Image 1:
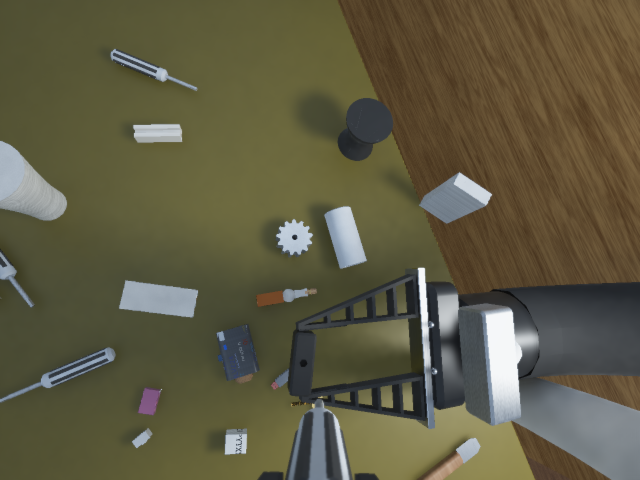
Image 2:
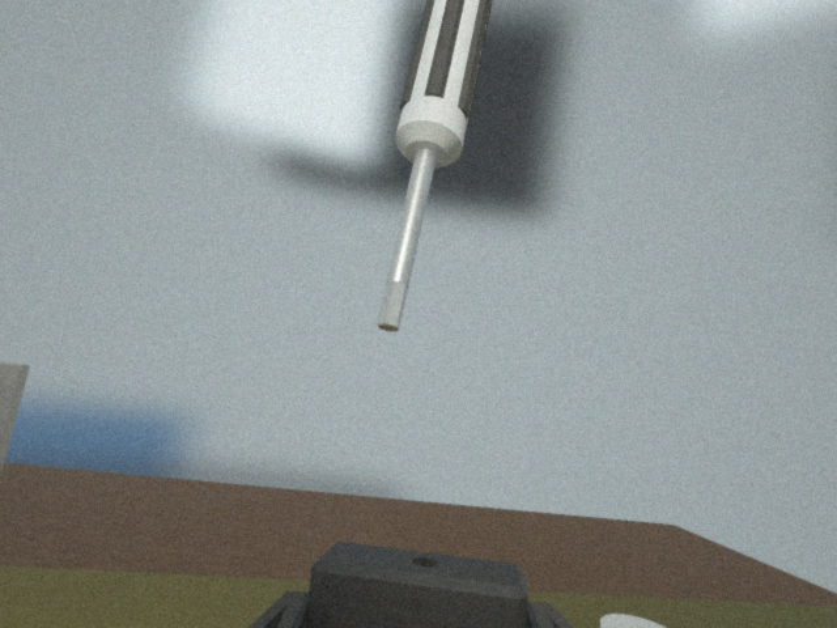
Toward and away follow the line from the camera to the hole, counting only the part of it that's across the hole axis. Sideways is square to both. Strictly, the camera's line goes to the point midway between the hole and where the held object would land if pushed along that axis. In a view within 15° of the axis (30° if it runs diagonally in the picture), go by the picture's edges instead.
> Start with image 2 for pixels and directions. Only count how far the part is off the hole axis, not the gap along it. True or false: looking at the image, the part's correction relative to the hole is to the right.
True
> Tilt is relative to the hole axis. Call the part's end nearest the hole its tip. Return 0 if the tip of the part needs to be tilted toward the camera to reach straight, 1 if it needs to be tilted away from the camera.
1
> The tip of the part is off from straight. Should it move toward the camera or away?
away
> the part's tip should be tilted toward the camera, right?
no
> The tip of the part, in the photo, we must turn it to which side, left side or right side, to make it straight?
right
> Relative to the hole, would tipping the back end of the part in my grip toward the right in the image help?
No
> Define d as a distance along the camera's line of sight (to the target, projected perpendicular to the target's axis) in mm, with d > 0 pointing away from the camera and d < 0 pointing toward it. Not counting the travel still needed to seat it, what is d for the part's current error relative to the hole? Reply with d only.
-1.4
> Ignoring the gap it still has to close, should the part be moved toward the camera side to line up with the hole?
No
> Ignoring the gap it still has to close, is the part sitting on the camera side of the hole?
Yes
